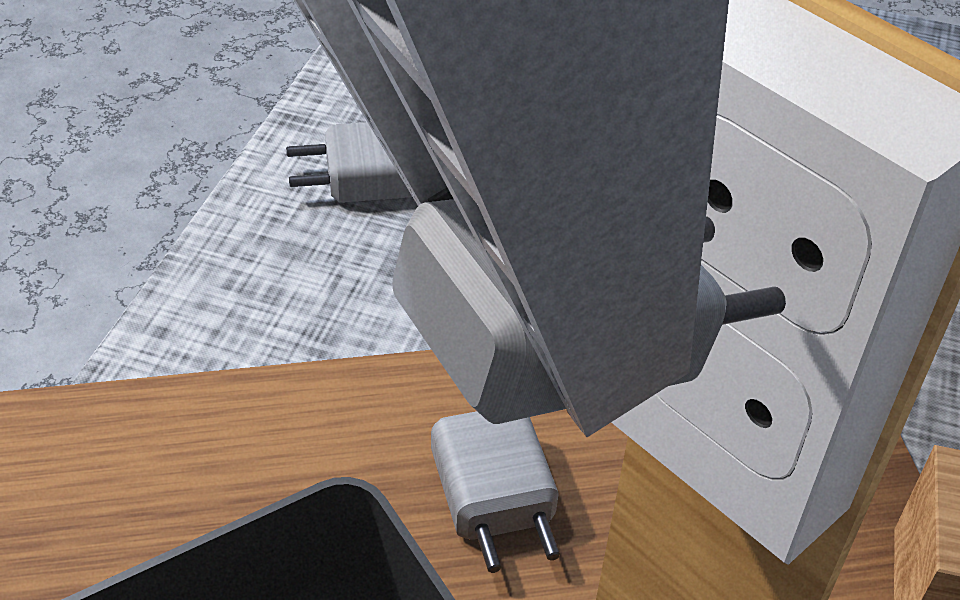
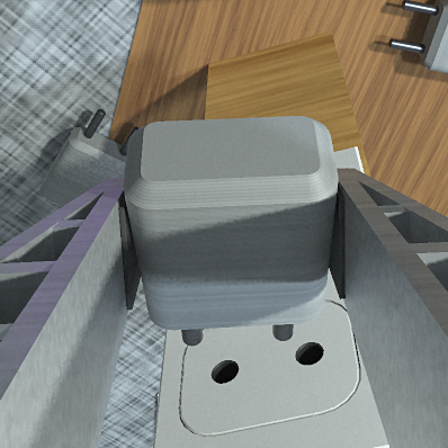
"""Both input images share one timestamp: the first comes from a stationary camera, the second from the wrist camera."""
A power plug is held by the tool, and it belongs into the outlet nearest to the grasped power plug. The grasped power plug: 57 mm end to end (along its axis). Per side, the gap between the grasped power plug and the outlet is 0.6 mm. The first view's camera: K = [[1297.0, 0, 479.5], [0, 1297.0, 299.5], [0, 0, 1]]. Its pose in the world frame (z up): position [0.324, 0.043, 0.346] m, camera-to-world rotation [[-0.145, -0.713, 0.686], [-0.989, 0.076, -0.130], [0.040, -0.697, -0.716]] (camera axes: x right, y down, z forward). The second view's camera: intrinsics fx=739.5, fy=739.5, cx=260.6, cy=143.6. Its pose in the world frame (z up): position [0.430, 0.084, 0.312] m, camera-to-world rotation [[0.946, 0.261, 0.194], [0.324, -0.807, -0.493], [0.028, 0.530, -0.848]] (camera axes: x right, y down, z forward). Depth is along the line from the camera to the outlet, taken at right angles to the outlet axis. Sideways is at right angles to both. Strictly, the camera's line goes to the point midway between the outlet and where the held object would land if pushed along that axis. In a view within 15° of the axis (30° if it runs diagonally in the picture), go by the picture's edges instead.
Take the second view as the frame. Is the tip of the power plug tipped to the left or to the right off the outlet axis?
Left

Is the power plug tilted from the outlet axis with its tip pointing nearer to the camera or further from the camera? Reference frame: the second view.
Further

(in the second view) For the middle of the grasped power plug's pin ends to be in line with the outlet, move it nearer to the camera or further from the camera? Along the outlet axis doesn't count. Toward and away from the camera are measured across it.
Nearer

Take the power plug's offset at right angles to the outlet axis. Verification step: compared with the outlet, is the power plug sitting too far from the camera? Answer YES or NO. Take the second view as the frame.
YES
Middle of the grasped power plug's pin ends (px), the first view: (742, 263)
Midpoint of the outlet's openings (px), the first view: (761, 224)
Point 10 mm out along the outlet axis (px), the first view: (723, 251)
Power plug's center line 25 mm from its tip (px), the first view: (619, 283)
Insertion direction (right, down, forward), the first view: [0.73, -0.47, 0.50]
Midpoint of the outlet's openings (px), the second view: (266, 362)
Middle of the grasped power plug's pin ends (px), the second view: (237, 335)
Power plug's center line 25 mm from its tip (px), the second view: (235, 265)
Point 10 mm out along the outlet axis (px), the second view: (254, 331)
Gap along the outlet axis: 9.7 mm
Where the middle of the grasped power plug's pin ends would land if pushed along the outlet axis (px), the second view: (250, 365)
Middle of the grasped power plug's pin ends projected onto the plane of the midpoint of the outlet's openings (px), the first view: (779, 237)
